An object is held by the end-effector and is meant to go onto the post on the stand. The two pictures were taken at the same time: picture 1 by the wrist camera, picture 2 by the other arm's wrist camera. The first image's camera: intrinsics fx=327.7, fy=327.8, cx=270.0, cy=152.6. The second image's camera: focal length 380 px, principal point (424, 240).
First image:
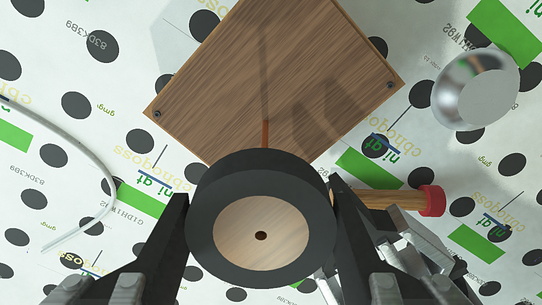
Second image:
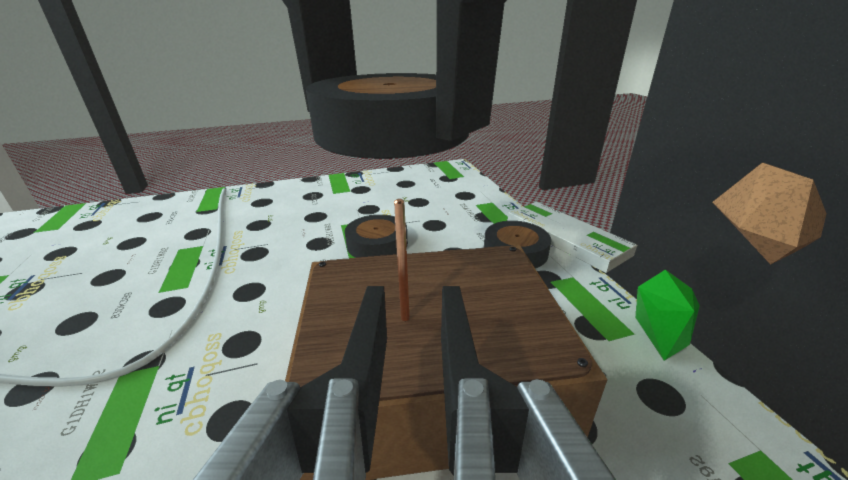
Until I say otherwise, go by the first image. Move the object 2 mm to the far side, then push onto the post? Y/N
No. That move goes the wrong way. Shift the object 2 mm to the near side. Then slide it straight on.
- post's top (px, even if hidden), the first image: (263, 171)
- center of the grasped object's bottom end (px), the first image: (262, 207)
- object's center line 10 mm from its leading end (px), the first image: (261, 222)
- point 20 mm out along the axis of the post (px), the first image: (262, 194)
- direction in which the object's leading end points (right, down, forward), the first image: [0.00, -0.45, 0.89]
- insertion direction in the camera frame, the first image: [0.00, -0.45, 0.89]
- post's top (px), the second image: (399, 199)
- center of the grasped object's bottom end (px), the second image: (392, 134)
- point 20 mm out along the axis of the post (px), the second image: (396, 153)
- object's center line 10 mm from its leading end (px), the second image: (391, 107)
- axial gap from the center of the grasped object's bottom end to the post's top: 28 mm
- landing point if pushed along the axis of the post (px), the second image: (396, 201)
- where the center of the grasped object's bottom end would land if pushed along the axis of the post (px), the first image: (263, 174)

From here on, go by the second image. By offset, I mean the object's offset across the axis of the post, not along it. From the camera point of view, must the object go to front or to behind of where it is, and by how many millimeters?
To behind, 1 mm

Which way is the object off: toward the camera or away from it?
Toward the camera, 1 mm.
